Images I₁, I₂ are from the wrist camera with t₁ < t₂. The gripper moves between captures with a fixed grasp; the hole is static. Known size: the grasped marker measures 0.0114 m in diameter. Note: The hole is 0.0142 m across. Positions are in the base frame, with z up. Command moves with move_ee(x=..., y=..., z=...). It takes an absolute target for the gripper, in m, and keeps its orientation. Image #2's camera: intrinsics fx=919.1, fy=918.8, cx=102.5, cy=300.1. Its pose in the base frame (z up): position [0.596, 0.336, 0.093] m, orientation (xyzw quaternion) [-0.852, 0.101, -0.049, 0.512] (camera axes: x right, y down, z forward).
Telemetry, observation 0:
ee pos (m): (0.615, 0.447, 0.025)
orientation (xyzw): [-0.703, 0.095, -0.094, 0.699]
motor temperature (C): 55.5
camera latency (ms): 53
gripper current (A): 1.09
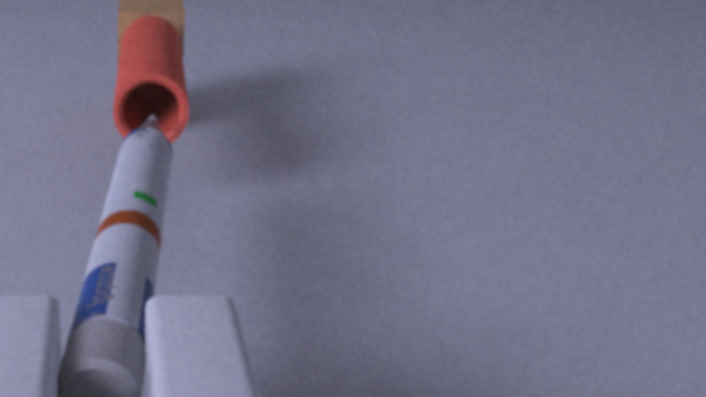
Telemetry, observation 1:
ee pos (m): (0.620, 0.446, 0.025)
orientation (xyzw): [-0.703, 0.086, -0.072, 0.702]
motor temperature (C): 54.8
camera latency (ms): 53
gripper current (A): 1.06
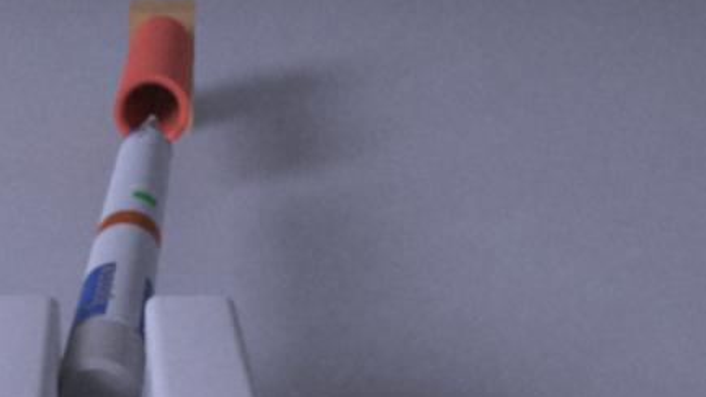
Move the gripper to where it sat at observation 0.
move_ee(x=0.615, y=0.447, z=0.025)
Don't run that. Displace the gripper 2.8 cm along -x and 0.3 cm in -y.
move_ee(x=0.592, y=0.443, z=0.025)
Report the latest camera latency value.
53 ms
